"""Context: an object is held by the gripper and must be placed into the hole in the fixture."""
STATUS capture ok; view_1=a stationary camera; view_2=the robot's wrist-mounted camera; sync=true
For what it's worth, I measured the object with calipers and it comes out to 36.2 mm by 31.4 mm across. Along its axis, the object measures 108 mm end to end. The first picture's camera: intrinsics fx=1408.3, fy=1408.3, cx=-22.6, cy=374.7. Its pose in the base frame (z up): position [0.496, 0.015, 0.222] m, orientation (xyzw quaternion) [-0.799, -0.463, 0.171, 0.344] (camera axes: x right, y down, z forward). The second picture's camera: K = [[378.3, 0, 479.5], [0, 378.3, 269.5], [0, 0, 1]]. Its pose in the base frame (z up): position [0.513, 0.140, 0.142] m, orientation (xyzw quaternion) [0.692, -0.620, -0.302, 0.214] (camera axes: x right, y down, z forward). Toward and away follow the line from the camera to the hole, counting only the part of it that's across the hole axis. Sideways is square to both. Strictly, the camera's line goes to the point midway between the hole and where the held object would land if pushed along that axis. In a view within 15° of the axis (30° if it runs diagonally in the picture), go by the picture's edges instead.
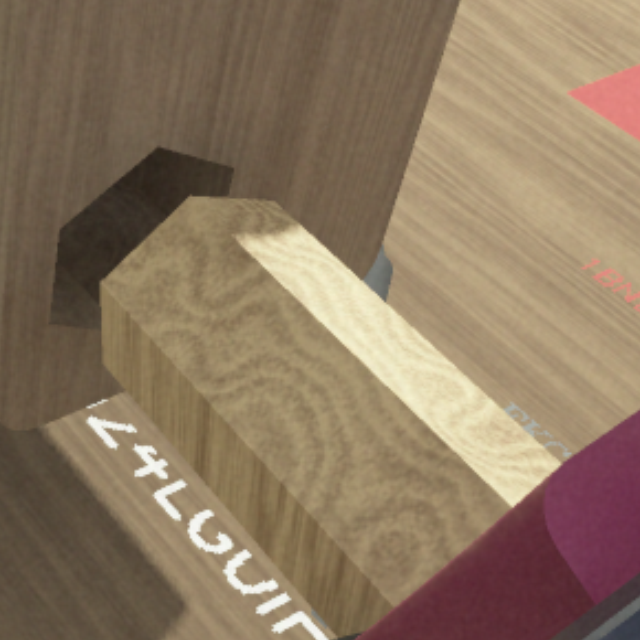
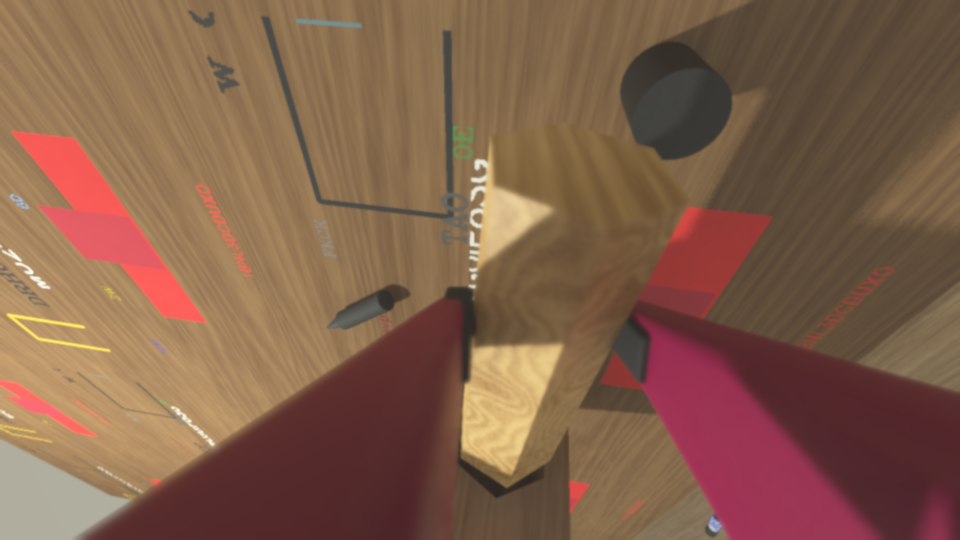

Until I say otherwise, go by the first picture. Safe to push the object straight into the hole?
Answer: Not yet. Roll the object 9° clockwise, as seen from its rear end. Shift the object 0.8 mm toward the bottom of the picture and 0.9 mm further from the camera. Then guide it straight in.
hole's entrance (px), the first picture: [141, 246]
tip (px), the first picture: [187, 283]
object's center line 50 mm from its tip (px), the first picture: [401, 505]
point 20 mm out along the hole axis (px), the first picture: [217, 320]
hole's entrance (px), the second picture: [502, 443]
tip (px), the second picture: [504, 433]
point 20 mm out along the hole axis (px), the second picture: [507, 420]
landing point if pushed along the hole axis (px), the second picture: [501, 446]
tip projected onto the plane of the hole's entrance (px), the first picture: [142, 239]
